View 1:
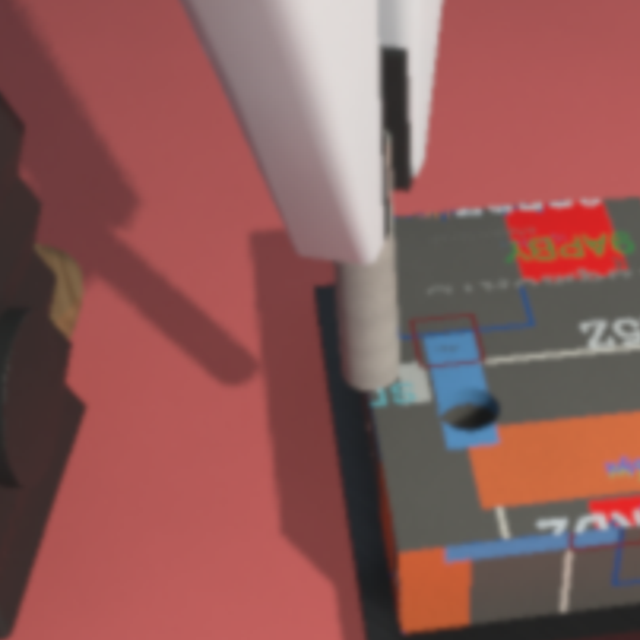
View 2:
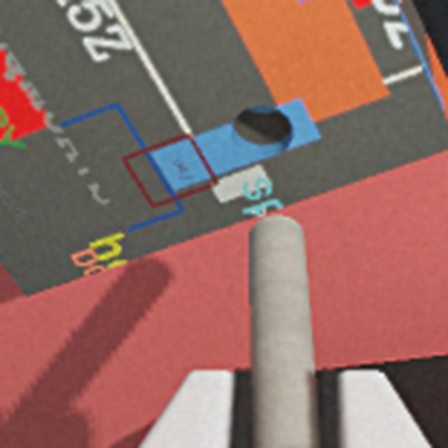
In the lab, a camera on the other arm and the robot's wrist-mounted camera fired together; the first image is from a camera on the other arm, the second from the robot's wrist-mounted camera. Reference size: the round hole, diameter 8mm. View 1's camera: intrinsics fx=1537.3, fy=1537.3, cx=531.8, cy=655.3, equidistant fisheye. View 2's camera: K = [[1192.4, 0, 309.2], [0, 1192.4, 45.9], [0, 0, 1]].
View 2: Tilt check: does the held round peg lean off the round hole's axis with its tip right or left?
left
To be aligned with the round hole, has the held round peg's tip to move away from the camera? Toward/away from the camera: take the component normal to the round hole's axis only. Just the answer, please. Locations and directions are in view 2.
no
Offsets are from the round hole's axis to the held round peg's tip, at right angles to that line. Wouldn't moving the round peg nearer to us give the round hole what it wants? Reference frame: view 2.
Yes
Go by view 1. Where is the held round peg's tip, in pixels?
(371, 369)
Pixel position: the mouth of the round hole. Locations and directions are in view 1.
(469, 409)
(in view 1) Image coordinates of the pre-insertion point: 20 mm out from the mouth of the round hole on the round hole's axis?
(472, 289)
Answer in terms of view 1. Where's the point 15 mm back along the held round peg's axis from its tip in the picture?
(365, 281)
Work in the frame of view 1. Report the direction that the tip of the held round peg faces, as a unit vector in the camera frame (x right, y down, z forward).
[-0.03, 0.54, 0.84]
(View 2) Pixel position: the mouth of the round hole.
(262, 132)
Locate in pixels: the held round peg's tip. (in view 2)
(275, 237)
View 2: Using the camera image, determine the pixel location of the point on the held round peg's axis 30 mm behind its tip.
(285, 420)
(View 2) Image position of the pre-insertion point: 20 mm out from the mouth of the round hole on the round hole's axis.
(255, 233)
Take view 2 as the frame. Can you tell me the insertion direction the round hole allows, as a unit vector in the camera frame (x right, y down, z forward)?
[0.00, -0.50, 0.86]
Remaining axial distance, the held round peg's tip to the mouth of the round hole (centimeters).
0.57 cm
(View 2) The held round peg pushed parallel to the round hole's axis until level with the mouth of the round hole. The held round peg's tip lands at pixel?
(277, 209)
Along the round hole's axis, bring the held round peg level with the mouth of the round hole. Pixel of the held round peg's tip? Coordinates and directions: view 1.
(372, 401)
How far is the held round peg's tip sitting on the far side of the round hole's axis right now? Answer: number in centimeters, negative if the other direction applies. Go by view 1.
0.17
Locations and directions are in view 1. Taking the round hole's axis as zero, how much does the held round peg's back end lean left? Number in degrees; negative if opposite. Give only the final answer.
1.0
